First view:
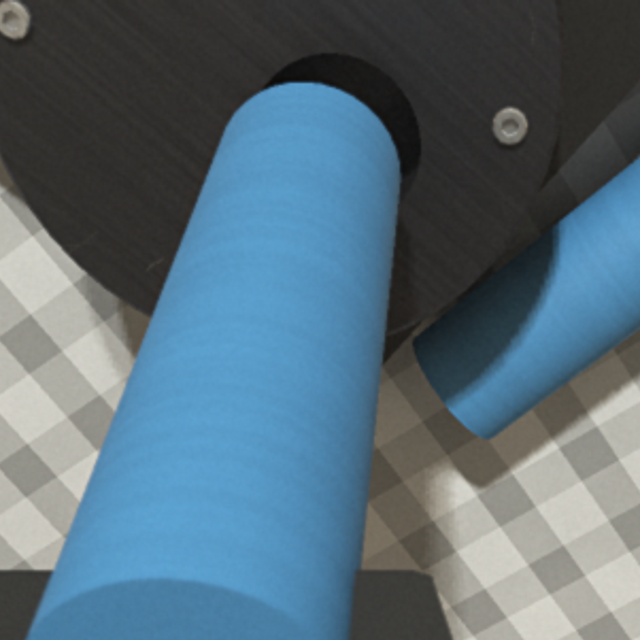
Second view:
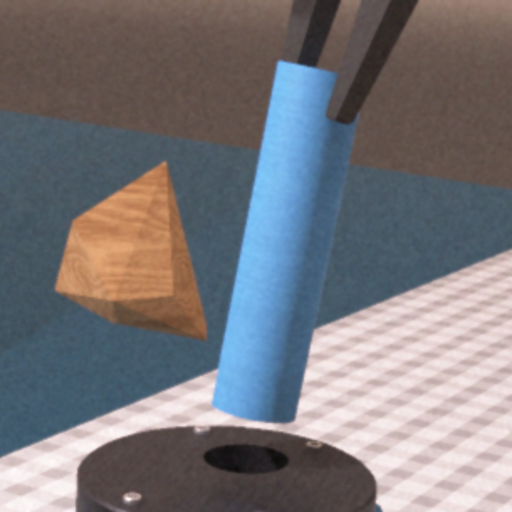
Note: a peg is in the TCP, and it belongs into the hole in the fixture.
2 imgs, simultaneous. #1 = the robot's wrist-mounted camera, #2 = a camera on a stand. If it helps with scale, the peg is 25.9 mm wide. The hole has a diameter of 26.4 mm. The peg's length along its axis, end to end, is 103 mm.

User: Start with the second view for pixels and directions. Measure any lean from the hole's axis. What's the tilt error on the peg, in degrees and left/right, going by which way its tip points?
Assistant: 8° left

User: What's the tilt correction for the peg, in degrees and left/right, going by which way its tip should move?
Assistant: 8° right

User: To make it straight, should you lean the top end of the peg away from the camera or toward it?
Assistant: toward

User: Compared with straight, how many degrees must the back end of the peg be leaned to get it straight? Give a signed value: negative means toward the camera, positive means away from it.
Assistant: -5°

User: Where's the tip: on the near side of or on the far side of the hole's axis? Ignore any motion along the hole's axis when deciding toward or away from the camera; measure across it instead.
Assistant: near side

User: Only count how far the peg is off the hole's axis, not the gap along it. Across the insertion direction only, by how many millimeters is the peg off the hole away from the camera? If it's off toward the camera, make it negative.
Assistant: -1.4 mm
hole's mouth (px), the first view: (334, 145)
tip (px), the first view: (309, 174)
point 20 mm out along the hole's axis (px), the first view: (318, 177)
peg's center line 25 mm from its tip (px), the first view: (290, 254)
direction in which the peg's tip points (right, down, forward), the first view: [0.00, -0.64, 0.76]
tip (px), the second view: (253, 411)
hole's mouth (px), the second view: (246, 458)
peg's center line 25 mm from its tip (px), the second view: (269, 331)
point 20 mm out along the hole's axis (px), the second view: (249, 396)
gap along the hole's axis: 15.9 mm
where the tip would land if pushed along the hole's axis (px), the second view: (250, 460)
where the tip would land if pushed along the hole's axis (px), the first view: (323, 149)
